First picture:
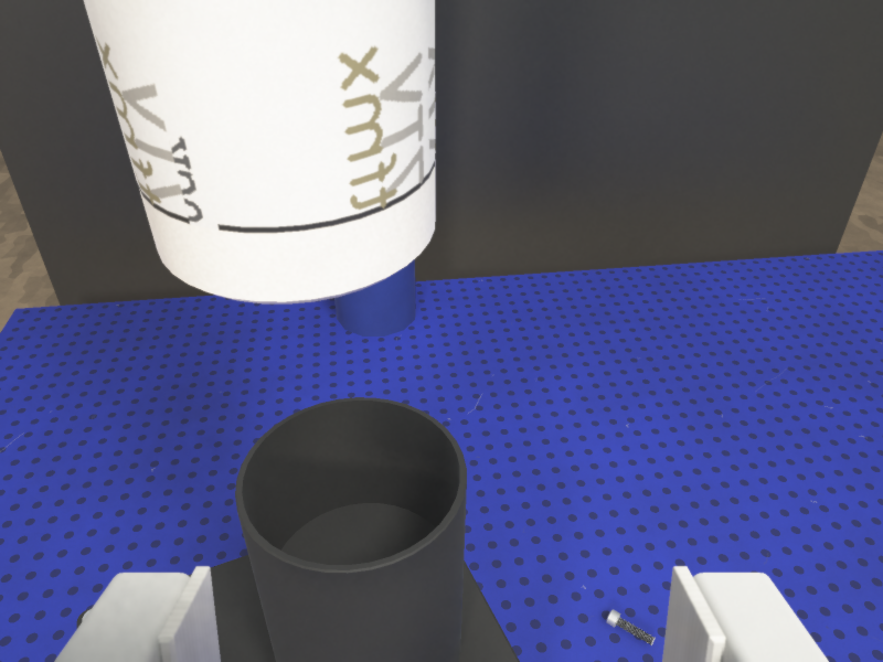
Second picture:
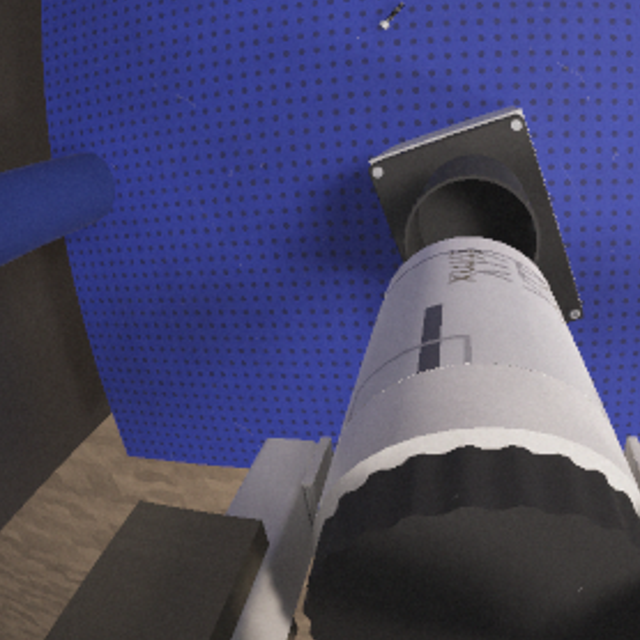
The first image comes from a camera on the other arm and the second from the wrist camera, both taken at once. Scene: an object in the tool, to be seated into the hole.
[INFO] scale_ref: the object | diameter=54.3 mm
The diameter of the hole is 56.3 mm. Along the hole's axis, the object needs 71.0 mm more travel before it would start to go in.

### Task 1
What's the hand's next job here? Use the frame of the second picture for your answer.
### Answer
Tilt the object's rear end 2.2° left, pivoting on its leading end. Move the object 5.4 mm toward the camera. Then push it straight in.
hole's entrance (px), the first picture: x=352, y=472
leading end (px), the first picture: x=300, y=230
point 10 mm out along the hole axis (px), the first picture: x=349, y=445
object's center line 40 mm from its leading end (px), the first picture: x=270, y=19
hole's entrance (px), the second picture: x=472, y=243
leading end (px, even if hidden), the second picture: x=468, y=318
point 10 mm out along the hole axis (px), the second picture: x=471, y=249
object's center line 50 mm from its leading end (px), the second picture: x=472, y=402
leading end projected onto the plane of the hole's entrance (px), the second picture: x=471, y=254
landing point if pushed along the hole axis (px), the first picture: x=332, y=472
